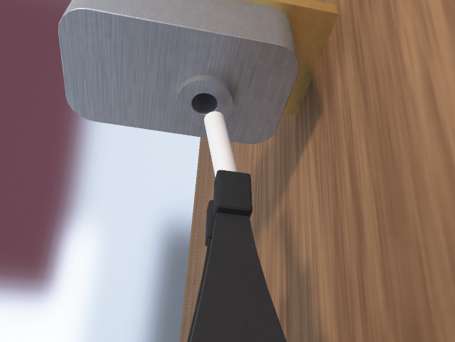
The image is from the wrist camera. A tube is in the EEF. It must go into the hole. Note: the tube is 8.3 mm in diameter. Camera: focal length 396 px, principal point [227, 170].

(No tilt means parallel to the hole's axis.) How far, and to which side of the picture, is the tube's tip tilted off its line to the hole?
10° to the left

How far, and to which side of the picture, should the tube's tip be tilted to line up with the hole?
10° to the right

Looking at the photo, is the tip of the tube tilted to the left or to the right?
To the left.

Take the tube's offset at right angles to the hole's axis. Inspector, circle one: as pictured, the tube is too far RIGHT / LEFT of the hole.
Right

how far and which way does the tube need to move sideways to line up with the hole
4.2 mm left

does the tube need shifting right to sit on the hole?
no
